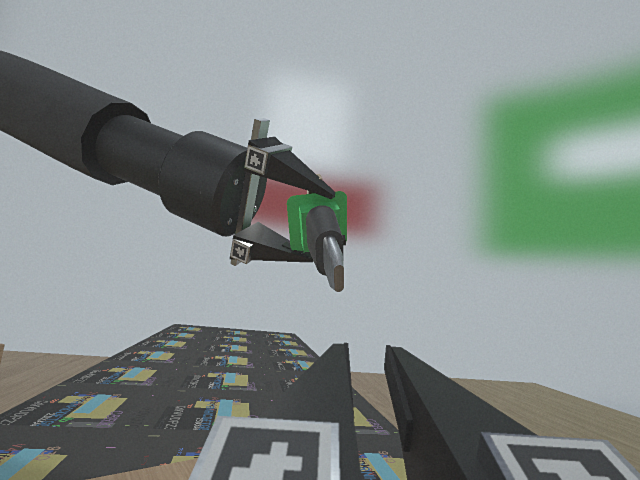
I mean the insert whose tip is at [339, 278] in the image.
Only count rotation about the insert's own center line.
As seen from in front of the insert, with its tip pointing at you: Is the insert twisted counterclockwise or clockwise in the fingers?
Counterclockwise
